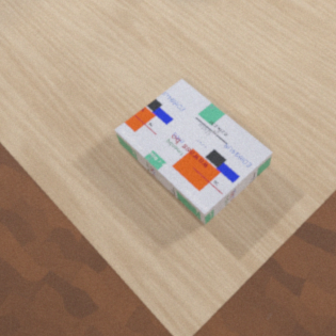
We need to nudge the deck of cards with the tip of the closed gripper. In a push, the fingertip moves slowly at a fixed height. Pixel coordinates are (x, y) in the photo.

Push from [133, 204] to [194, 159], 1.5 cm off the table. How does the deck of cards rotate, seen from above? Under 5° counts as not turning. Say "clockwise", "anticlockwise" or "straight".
anticlockwise
